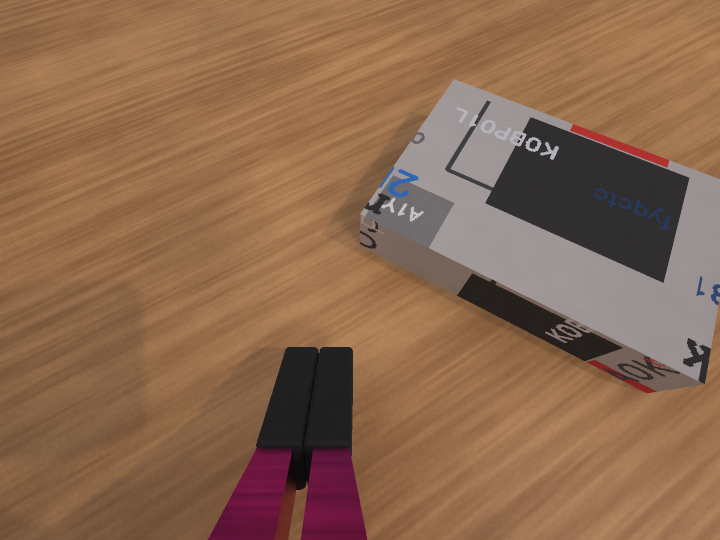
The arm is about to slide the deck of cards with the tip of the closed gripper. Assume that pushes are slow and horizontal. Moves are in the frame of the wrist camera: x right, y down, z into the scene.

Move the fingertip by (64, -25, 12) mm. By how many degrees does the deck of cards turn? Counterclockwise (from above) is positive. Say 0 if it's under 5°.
25

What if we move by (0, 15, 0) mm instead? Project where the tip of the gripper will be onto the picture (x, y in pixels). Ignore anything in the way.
(320, 431)

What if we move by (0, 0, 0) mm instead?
(320, 368)

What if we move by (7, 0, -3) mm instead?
(351, 369)

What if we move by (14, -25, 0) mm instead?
(379, 259)
